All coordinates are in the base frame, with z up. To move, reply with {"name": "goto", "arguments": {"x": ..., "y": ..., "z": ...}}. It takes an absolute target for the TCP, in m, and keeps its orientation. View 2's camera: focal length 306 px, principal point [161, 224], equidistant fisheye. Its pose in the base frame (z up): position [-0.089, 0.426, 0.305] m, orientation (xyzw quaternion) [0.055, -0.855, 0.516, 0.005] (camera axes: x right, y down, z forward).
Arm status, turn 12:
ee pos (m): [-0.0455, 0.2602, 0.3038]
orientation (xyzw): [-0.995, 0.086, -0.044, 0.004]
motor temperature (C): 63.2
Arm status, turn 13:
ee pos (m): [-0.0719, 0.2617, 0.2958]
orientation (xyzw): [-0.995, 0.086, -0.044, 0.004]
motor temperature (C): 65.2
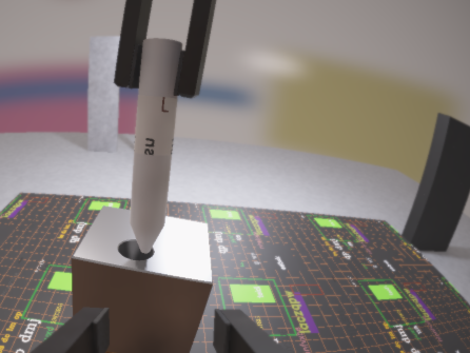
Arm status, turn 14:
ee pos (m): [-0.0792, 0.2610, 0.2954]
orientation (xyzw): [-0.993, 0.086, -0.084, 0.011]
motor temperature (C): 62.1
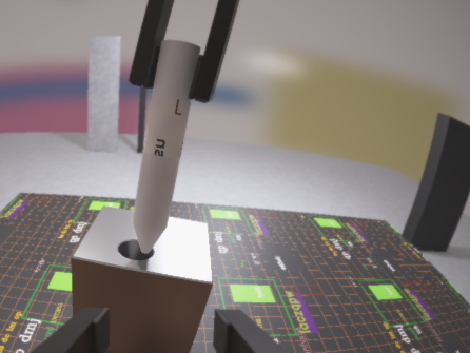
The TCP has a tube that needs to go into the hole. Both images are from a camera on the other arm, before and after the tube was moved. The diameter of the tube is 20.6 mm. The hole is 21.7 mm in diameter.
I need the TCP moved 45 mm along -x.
{"name": "goto", "arguments": {"x": -0.1242, "y": 0.2610, "z": 0.2954}}
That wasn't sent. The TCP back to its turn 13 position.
{"name": "goto", "arguments": {"x": -0.0719, "y": 0.2617, "z": 0.2958}}
